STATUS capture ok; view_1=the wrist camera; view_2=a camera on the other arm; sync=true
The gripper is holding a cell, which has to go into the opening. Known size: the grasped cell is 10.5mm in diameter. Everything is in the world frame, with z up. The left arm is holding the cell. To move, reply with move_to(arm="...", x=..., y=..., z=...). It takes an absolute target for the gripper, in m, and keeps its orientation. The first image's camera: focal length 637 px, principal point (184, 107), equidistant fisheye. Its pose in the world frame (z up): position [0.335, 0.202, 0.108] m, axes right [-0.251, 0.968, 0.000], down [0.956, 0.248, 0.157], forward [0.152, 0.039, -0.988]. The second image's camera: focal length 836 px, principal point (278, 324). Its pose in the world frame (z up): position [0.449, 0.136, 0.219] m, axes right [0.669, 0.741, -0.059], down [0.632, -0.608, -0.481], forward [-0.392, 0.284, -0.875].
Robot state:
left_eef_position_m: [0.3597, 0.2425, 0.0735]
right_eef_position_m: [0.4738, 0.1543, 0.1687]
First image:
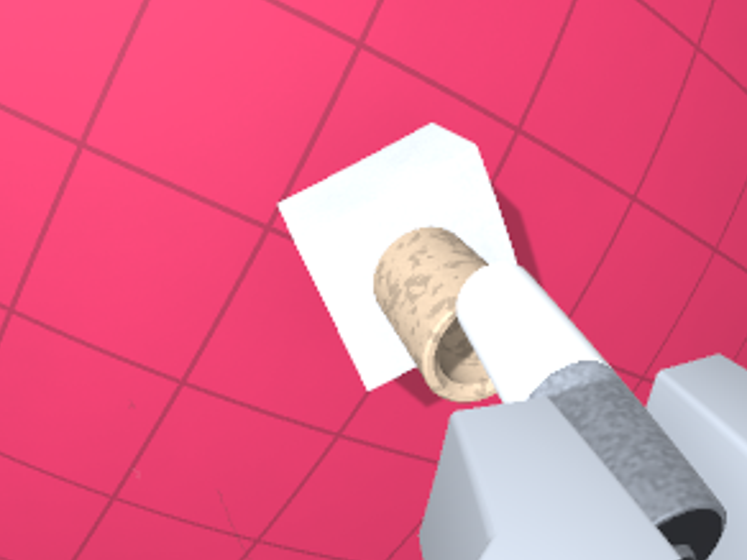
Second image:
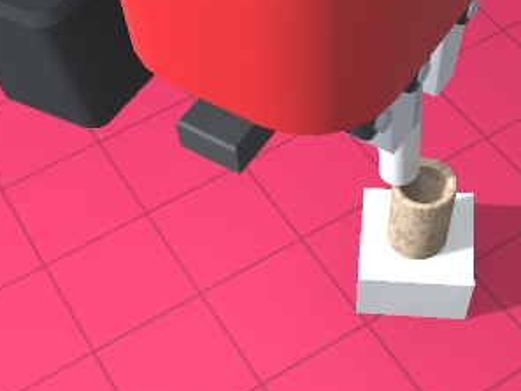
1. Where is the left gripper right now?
[0.3597, 0.2425, 0.0735]
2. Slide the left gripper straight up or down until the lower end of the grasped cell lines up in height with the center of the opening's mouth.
move_to(arm="left", x=0.3597, y=0.2425, z=0.0727)
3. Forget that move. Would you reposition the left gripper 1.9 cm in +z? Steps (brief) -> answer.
Now at [0.3597, 0.2425, 0.0735]
Move by [0.0000, 0.0000, 0.0190]
x: 0.3597 + 0.0000 = 0.3597
y: 0.2425 + 0.0000 = 0.2425
z: 0.0735 + 0.0190 = 0.0925
Final answer: move_to(arm="left", x=0.3597, y=0.2425, z=0.0925)
